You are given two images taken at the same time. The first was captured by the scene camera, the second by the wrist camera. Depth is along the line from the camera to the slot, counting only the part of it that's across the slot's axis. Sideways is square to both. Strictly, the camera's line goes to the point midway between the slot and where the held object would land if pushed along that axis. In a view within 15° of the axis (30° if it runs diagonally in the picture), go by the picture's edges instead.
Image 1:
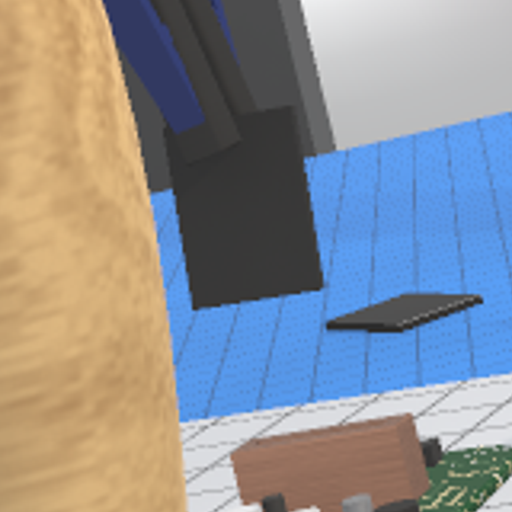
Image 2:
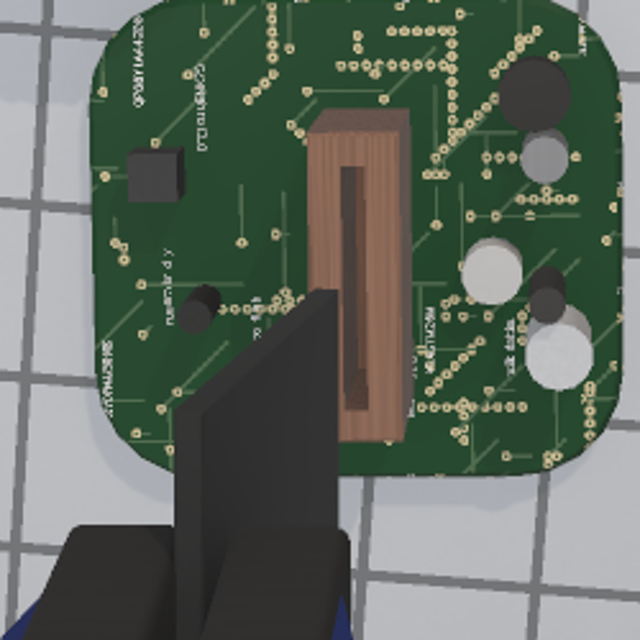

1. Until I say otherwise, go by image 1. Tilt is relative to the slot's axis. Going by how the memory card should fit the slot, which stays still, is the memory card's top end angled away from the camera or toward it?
The top end is angled 8 degrees away from the camera.
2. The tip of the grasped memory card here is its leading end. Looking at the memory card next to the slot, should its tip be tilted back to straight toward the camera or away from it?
Its tip should be tilted back away from the camera.
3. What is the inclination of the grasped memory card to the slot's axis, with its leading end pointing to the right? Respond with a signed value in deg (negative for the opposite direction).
-5
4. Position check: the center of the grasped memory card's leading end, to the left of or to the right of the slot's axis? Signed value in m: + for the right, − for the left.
-0.005
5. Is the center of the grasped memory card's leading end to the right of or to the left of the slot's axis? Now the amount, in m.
Left, 0.005 m
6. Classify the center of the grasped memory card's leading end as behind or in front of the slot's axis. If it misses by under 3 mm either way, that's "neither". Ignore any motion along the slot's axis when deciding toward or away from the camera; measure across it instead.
neither
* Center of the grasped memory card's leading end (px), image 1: (258, 300)
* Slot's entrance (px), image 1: (320, 432)
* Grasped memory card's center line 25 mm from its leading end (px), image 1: (235, 156)
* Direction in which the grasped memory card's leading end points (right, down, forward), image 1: [0.16, 0.99, 0.00]
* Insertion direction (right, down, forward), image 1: [0.21, 0.96, 0.16]
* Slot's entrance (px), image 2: (354, 289)
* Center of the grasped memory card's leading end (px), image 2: (327, 428)
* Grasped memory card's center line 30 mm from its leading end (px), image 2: (199, 576)
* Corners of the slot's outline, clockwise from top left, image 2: (340, 166), (364, 166), (368, 410), (343, 410)
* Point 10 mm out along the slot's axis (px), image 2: (342, 319)
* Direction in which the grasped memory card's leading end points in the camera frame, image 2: [0.17, -0.05, 0.98]
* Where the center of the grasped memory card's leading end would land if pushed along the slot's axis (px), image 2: (359, 339)
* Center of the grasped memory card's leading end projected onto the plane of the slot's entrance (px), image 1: (293, 438)
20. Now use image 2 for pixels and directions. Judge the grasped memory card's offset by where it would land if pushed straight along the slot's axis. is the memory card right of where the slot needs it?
yes
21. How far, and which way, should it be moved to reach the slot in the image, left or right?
2 mm left
